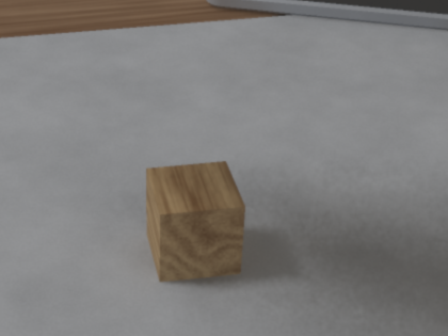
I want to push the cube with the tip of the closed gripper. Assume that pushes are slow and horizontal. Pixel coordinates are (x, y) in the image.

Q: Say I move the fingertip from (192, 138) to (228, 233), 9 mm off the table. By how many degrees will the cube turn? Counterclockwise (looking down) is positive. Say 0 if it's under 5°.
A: -56
